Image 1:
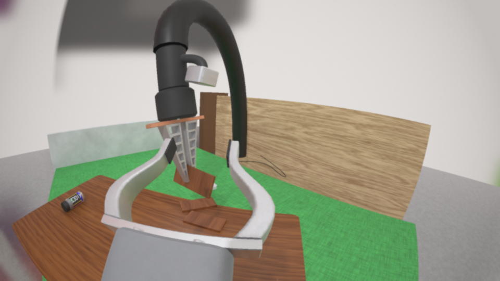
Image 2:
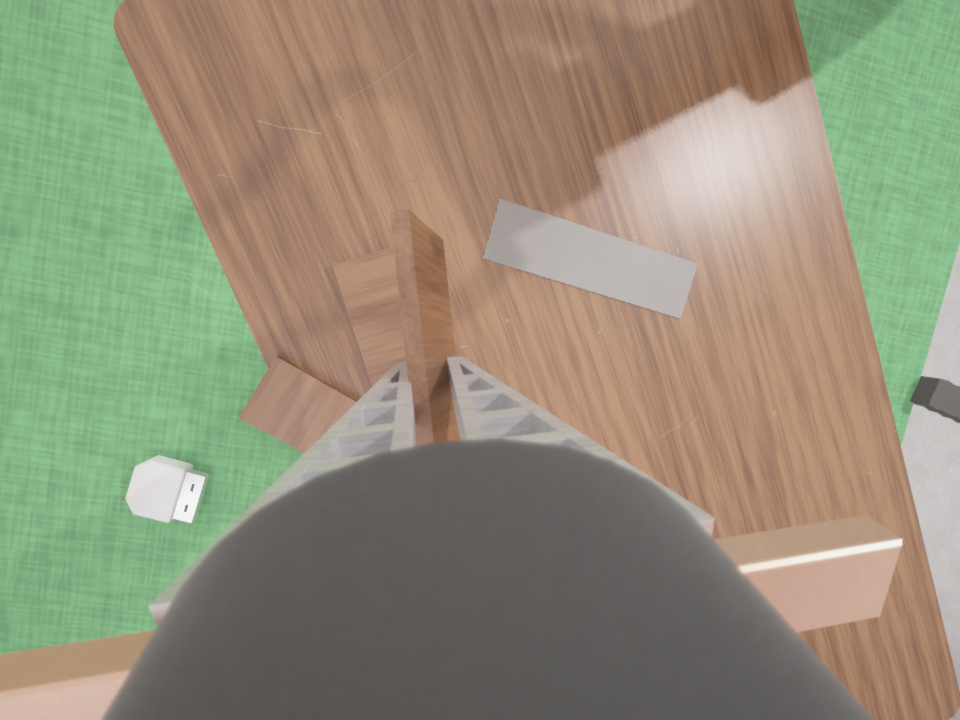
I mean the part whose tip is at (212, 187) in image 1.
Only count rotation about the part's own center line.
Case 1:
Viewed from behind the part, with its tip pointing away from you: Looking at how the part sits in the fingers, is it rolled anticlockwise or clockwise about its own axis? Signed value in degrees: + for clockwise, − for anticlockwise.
-16.8
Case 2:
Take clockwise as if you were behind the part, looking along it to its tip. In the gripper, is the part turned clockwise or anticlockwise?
Anticlockwise
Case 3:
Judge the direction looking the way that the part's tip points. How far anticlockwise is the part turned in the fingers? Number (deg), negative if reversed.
+16.8
